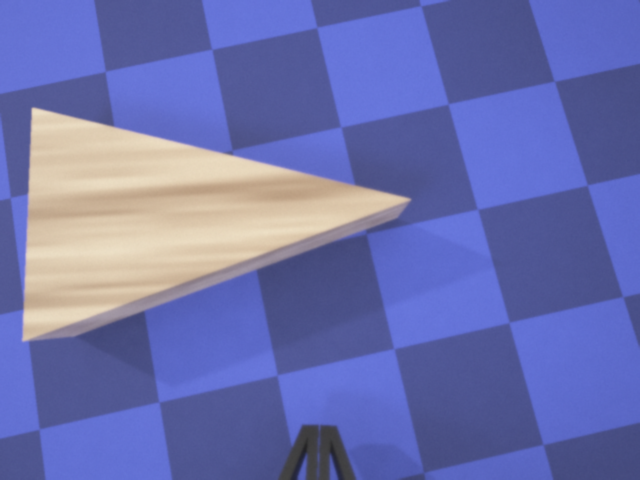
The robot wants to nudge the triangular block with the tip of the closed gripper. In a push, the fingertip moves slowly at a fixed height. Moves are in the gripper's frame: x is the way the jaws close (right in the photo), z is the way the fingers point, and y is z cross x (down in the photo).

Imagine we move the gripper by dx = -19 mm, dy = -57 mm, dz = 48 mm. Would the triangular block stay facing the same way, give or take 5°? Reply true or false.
false

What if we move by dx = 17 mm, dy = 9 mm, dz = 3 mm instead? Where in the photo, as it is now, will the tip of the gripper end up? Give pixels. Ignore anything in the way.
(379, 446)

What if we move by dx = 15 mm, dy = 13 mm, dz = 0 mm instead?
(372, 462)
